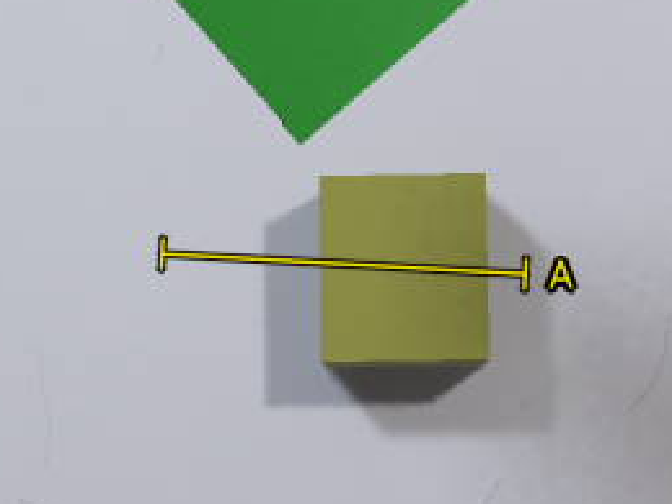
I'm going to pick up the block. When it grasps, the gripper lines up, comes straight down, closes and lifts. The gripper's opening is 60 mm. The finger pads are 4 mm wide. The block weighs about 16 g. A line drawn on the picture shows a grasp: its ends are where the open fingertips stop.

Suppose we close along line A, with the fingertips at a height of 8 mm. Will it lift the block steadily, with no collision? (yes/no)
yes
